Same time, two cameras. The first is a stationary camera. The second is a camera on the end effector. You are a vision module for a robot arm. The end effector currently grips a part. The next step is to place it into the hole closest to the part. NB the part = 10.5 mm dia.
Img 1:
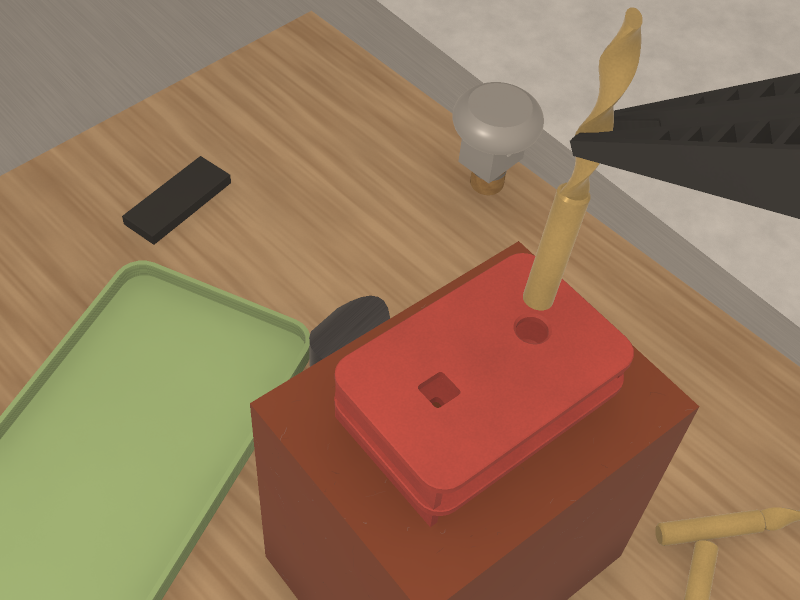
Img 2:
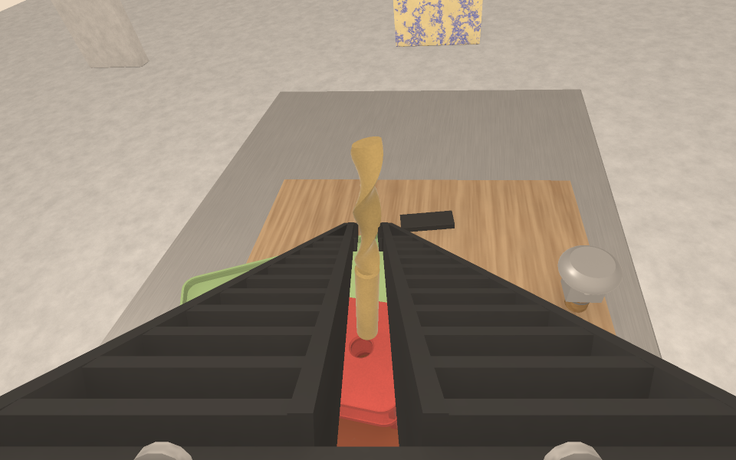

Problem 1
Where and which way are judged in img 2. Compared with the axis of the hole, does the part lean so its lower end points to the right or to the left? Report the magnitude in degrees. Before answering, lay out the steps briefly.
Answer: Lower end at [367, 331]
50 mm back along its center line: [367, 267]
If it were straight, that would be at [353, 266]
The difference has a component of 12.8 px to the right
At about 2.41 px/mm, that's 12.8 / 2.41 = 5.3 mm
Its rear end leans asin(5.3 / 50) = 6° that way, so its lower end points to the left
Answer: Left, 6°
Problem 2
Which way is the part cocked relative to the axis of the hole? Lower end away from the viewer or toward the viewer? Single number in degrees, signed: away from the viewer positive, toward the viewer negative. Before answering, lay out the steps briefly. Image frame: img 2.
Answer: Lower end at [367, 331]
50 mm back along its center line: [367, 267]
If it were straight, that would be at [353, 266]
The difference has a component of 3.1 px toward the viewer
At about 1.83 px/mm, that's 3.1 / 1.83 = 1.7 mm
Its rear end leans asin(1.7 / 50) = 2° that way, so its lower end points away from the viewer
Answer: 2
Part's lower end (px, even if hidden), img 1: [537, 300]
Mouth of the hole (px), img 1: [532, 328]
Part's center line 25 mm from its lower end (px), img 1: [555, 248]
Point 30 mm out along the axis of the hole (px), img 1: [547, 273]
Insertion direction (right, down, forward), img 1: [-0.06, 0.61, 0.79]
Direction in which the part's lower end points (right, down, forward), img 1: [-0.13, 0.67, 0.73]
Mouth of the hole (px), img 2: [361, 346]
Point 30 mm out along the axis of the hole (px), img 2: [353, 312]
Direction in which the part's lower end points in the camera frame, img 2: [0.00, 0.70, 0.71]
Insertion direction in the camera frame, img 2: [0.11, 0.71, 0.70]
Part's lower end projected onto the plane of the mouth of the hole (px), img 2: [369, 341]
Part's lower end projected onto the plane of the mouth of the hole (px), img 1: [532, 317]
